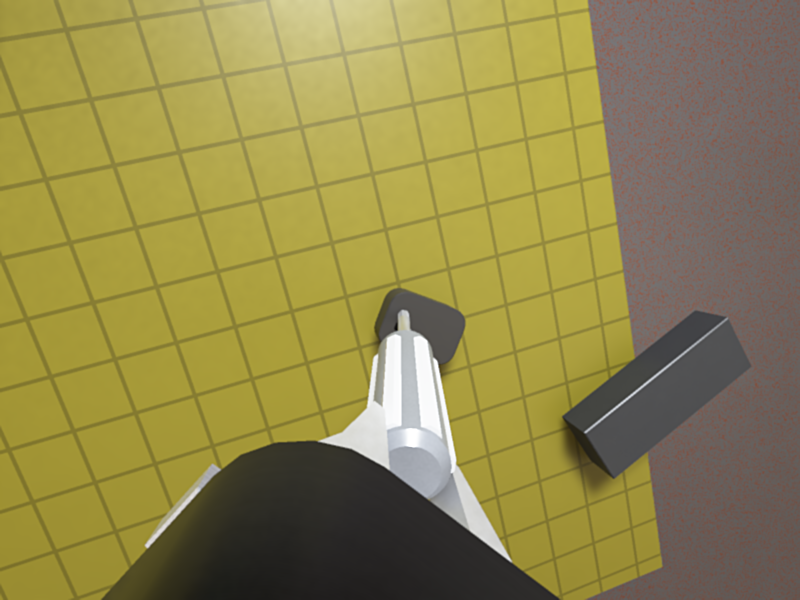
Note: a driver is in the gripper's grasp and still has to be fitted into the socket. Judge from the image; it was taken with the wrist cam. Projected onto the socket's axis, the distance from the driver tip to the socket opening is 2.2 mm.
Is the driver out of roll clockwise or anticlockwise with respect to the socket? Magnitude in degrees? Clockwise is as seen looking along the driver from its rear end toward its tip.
clockwise, 19°
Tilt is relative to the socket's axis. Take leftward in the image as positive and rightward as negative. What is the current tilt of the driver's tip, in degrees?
-12°
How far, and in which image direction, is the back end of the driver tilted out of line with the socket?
12° to the left
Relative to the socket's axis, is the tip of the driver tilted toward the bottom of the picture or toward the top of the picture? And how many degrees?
up, 7°
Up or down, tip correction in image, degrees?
Down 7°
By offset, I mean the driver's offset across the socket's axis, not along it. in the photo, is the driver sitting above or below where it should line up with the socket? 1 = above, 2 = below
1
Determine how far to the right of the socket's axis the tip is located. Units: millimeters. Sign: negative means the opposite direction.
2
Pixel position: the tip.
[403, 314]
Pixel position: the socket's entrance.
[399, 327]
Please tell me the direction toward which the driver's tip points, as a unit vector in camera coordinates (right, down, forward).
[0.00, -0.28, 0.96]
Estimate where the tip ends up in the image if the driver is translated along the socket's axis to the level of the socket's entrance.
[402, 313]
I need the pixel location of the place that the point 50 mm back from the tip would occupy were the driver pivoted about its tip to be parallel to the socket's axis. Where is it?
[429, 336]
